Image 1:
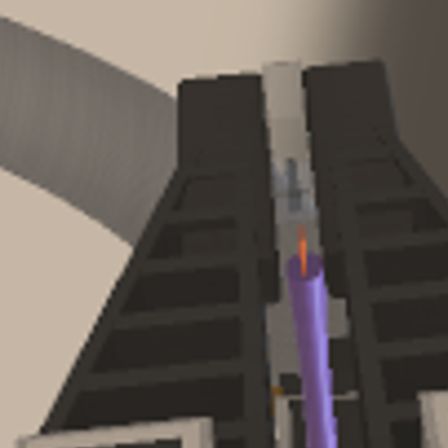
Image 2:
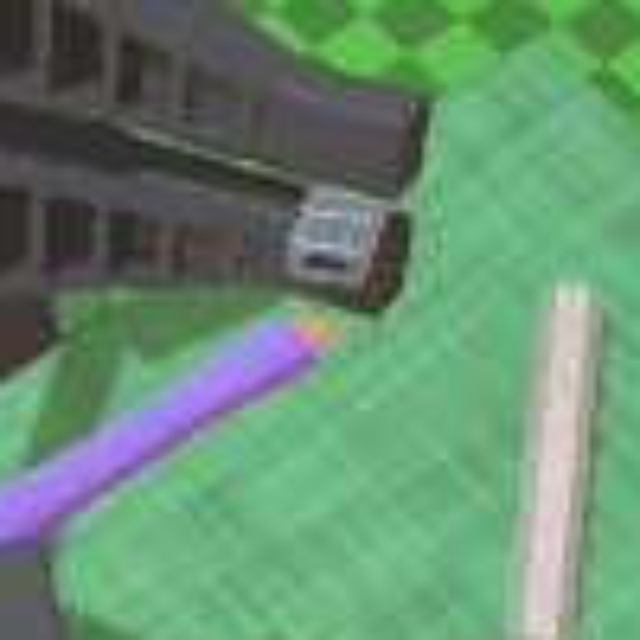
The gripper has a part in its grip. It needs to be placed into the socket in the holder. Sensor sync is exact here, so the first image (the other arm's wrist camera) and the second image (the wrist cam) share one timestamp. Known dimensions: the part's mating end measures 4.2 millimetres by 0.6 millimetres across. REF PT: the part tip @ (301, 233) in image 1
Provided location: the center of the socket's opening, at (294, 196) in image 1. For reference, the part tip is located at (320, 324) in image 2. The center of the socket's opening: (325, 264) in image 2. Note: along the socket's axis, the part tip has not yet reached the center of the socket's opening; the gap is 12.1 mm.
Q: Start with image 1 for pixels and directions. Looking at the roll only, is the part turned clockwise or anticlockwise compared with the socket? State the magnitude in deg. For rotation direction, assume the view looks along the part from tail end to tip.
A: Can't tell exactly from this view: somewhere between 29.0° clockwise and 9.0° anticlockwise. A closer look or another angle would help.
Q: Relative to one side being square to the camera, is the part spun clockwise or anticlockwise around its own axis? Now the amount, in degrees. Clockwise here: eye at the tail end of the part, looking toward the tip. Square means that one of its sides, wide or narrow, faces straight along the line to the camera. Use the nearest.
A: Can't tell exactly from this view: somewhere between 4.0° clockwise and 34.0° anticlockwise. I'd look again from closer, or from another side.
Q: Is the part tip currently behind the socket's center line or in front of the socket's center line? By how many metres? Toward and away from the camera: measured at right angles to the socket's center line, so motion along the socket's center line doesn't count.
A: behind, 0.0017 m
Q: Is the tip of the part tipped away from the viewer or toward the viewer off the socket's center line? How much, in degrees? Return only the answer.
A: away, 27.3°
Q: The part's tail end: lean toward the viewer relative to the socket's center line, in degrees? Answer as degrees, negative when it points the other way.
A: 27.3
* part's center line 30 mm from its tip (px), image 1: (318, 413)
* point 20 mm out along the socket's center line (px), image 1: (303, 274)
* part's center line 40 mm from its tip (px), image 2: (49, 494)
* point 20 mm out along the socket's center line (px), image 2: (288, 365)
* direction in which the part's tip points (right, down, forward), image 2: [0.72, -0.44, 0.54]
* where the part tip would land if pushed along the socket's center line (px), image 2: (341, 264)
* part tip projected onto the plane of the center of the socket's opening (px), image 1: (295, 184)
